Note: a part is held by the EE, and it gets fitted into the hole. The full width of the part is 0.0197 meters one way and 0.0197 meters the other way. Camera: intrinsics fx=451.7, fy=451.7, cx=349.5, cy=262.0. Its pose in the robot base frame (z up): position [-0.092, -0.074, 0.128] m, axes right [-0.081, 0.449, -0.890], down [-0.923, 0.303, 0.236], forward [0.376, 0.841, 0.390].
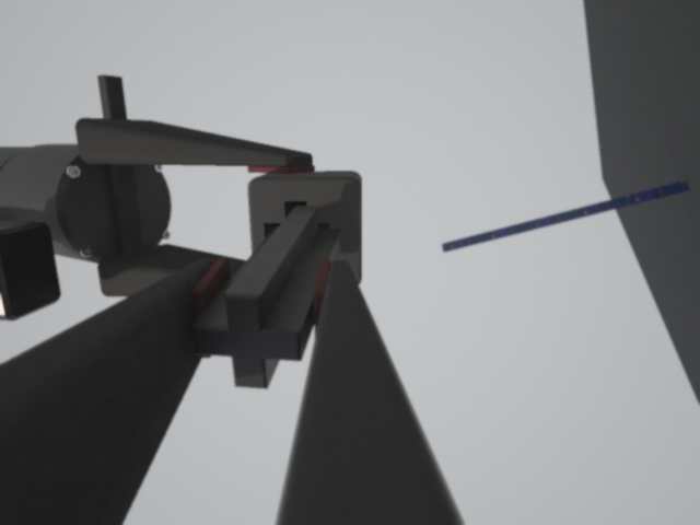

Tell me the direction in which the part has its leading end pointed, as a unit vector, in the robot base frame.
[0.69, 0.71, 0.18]
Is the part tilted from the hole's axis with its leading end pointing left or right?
right
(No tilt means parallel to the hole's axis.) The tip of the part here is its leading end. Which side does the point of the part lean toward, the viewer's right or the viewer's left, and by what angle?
The viewer's right, 4°
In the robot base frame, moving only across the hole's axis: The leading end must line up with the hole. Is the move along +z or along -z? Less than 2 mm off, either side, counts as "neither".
+z
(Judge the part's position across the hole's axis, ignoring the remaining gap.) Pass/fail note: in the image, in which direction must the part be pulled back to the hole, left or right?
Left
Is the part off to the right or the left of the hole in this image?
The right
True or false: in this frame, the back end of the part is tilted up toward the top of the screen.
False
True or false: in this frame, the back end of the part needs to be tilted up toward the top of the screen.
True
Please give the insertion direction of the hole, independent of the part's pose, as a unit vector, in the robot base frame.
[0.60, 0.75, 0.29]
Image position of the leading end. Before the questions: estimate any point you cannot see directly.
[308, 237]
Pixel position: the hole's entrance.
[296, 233]
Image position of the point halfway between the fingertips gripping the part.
[276, 286]
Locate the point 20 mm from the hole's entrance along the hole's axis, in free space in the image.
[286, 248]
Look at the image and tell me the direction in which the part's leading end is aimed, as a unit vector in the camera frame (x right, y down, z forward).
[0.10, -0.38, 0.92]
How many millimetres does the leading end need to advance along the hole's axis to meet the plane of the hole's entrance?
Unclear from nearly end-on: about 0 to 10 mm. A side view would settle it.
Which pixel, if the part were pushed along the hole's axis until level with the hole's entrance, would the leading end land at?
[310, 233]
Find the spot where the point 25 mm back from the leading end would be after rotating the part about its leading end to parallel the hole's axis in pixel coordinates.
[296, 258]
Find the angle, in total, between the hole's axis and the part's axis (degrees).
8
